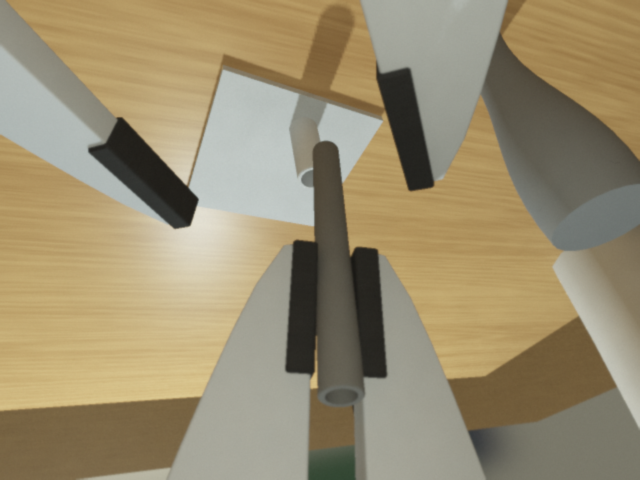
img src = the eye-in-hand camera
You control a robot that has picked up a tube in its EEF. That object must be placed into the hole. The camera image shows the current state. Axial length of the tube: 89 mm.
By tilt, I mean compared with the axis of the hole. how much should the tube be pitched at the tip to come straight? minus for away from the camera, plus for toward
+11°

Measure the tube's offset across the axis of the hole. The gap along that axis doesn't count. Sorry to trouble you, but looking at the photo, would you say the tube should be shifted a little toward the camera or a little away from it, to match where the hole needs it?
away

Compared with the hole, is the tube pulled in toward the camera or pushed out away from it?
Pulled in

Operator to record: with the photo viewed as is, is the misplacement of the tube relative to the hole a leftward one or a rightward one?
Rightward

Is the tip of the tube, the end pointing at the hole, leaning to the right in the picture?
Yes

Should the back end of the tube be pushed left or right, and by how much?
Right, 6°

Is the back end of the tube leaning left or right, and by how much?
Left, 6°
